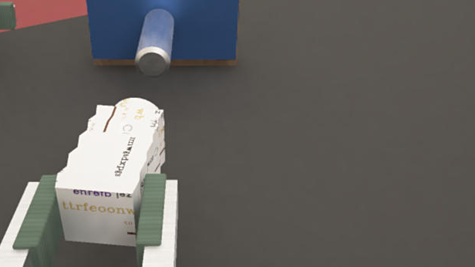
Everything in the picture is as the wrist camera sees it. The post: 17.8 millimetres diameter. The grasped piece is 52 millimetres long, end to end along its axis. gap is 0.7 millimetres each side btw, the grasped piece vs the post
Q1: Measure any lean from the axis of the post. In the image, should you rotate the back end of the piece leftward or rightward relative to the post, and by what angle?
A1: Rightward, 7.5°
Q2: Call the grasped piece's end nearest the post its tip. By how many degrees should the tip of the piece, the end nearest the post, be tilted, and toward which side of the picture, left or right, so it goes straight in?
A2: 7.5° to the left
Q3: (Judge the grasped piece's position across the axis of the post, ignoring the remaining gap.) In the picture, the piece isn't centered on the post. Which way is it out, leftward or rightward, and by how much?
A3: Leftward, 2.0 mm
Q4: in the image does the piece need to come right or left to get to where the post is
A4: right
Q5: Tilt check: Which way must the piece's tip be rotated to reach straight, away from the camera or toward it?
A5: The tip must be rotated 1.8° away from the camera.
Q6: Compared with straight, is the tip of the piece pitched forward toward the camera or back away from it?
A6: The tip is pitched forward toward the camera.
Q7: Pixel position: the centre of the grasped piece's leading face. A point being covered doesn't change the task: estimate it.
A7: (137, 120)
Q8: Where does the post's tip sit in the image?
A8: (152, 64)
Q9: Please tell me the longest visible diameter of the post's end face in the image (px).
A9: 28 px
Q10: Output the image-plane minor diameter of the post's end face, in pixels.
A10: 24 px
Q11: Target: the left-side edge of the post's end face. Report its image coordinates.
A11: (138, 61)
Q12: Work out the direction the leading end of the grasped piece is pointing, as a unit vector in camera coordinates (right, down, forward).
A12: [0.07, -0.48, 0.88]
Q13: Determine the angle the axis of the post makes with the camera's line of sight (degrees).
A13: 28.9 deg
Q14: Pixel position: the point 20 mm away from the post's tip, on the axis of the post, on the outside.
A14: (148, 84)
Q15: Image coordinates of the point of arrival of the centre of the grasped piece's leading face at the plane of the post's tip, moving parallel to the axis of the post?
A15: (148, 62)
